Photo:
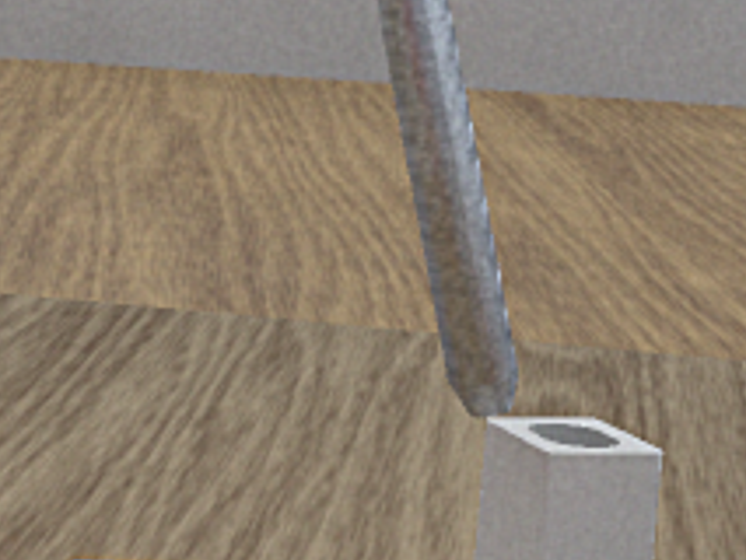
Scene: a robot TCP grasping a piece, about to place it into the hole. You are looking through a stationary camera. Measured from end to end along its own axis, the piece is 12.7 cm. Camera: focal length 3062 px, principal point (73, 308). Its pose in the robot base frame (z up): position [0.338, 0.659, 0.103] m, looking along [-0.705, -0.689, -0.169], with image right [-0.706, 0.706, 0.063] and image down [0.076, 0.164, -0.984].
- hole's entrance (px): (573, 435)
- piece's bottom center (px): (489, 412)
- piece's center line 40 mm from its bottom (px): (424, 64)
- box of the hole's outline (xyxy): [527, 423, 620, 447]
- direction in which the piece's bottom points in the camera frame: [0.20, 0.97, 0.11]
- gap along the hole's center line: 3.1 mm
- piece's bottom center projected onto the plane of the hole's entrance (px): (487, 439)
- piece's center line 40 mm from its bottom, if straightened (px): (520, 59)
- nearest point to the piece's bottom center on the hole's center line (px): (575, 408)
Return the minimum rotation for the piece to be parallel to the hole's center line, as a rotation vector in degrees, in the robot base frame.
[-13, -8, 0]
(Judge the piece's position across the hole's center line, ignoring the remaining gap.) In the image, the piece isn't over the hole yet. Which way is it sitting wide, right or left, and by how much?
Left, 9.6 mm
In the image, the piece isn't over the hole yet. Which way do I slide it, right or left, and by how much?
Right, 9.6 mm
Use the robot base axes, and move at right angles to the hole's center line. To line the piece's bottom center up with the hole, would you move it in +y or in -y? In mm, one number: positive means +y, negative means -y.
3.9
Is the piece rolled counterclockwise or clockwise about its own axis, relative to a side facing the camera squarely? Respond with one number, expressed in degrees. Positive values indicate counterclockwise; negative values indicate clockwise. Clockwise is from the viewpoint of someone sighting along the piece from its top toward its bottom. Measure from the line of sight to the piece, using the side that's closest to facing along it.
15
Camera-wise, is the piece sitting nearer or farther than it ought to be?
nearer
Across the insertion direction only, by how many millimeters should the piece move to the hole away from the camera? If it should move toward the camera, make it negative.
+6.8 mm
